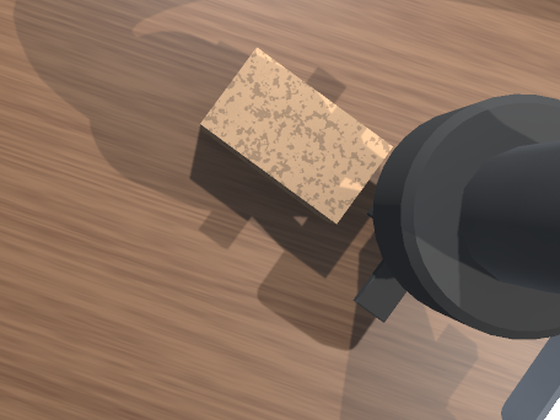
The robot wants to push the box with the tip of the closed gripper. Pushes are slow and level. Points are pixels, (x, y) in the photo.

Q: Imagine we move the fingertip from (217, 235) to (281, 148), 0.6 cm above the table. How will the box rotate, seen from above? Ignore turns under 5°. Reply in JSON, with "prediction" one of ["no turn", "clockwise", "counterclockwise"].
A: {"prediction": "no turn"}
